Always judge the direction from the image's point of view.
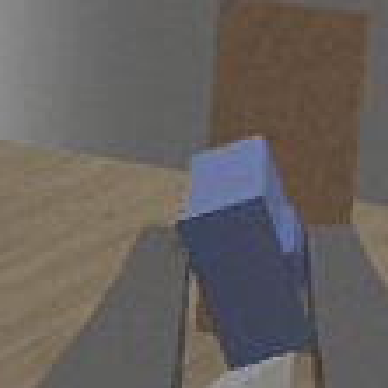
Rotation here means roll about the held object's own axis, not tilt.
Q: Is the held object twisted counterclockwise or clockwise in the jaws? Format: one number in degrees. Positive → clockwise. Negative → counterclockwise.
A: -19
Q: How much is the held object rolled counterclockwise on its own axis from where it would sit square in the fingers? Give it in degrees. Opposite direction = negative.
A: +19
